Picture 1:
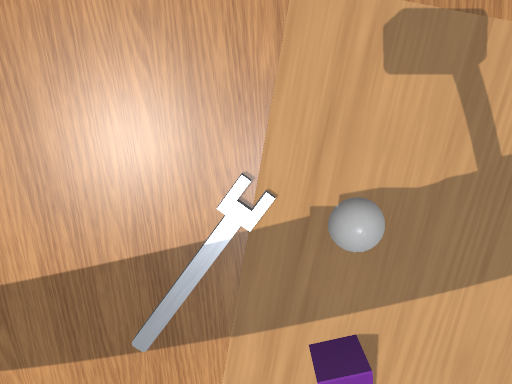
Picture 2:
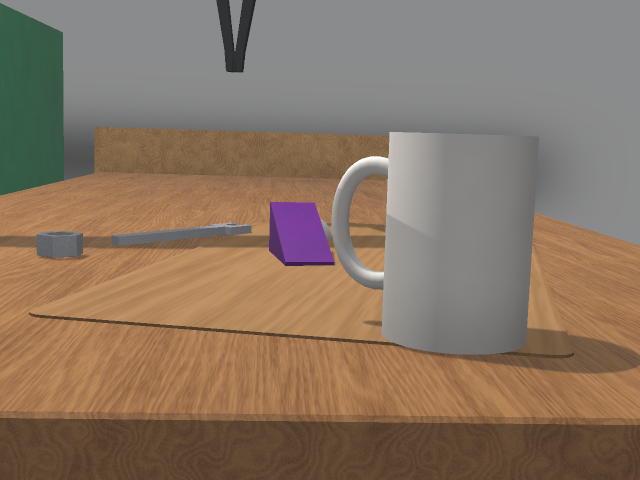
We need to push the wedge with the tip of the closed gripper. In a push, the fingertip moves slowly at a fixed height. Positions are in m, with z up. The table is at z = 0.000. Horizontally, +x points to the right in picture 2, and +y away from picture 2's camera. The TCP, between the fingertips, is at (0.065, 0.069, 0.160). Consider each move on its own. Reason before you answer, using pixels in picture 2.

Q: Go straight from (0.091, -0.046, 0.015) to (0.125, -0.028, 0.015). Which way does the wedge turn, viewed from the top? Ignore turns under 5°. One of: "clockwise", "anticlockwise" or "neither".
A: Center of mass: (297, 238)
Path: (249, 237) to (290, 235)
Looking along the push, its line passes 0.019 m left of the center of mass.
Pushing on the left turns it clockwise.
Answer: clockwise

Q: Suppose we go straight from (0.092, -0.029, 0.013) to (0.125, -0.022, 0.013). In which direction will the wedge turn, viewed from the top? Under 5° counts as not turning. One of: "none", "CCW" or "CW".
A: Center of mass: (297, 238)
Path: (251, 237) to (289, 237)
Looking along the push, its line passes 0.025 m left of the center of mass.
Pushing on the left turns it clockwise.
Answer: CW

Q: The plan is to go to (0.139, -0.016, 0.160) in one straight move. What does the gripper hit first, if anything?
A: Path of the gripper's tip: (234, 71) to (311, 67)
Height above the table: 0.160 m to 0.160 m
Nothing is in the way.
Answer: Nothing

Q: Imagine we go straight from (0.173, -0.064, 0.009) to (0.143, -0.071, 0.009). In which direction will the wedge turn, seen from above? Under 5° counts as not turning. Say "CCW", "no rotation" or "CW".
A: Center of mass: (297, 238)
Path: (346, 249) to (310, 249)
Looking along the push, its line passes 0.027 m left of the center of mass.
Pushing on the left turns it clockwise.
Answer: CW
